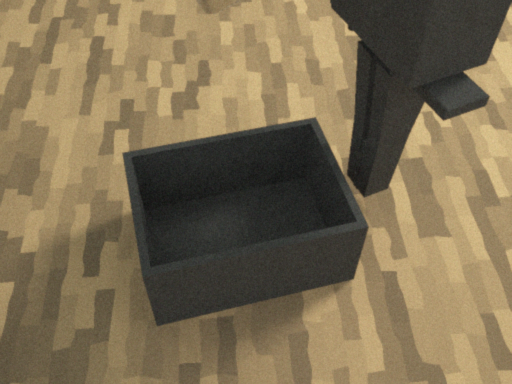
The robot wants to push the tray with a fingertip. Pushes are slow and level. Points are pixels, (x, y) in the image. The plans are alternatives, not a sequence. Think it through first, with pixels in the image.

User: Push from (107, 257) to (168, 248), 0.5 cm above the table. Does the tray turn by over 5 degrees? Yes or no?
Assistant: Center of mass: (240, 222)
The line of the push goes through the center of mass.
That leaves almost no lever to turn it.
Answer: No

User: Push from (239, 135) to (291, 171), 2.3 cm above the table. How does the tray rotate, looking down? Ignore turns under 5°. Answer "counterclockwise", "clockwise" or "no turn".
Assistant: Center of mass: (240, 222)
Looking along the push, its line passes 4.2 cm left of the center of mass.
Pushing on the left turns it clockwise.
Answer: clockwise

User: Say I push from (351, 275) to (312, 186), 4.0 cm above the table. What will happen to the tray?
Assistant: Center of mass: (240, 222)
Looking along the push, its line passes 3.7 cm right of the center of mass.
Pushing on the right turns it counterclockwise.
Answer: It slides, and turns counterclockwise by about 30° (seen from above).

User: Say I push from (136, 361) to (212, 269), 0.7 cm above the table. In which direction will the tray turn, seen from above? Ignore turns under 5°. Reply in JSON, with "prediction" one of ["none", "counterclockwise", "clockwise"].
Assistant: Center of mass: (240, 222)
The line of the push goes through the center of mass.
The fingertip meets that side 49° from head-on, so it slides along it, and the force ends up left of the center of mass.
That turns it clockwise.
Answer: {"prediction": "clockwise"}

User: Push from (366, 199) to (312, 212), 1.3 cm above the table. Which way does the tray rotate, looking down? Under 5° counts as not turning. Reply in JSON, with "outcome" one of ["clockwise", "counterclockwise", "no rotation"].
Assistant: Center of mass: (240, 222)
The line of the push goes through the center of mass.
That leaves almost no lever to turn it.
Answer: {"outcome": "no rotation"}

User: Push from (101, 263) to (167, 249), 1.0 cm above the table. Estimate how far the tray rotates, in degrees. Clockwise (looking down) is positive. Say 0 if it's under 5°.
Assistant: Center of mass: (240, 222)
Looking along the push, its line passes 0.1 cm right of the center of mass.
That leaves almost no lever to turn it.
Answer: 0
